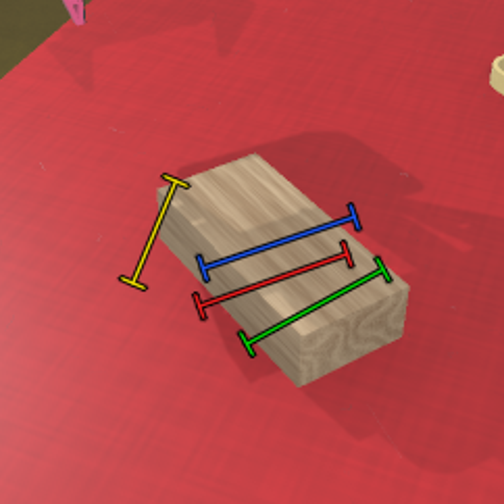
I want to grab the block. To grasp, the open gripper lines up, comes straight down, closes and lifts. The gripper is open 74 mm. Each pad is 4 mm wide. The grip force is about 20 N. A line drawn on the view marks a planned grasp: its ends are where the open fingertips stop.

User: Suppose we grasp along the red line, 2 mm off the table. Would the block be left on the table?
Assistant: No
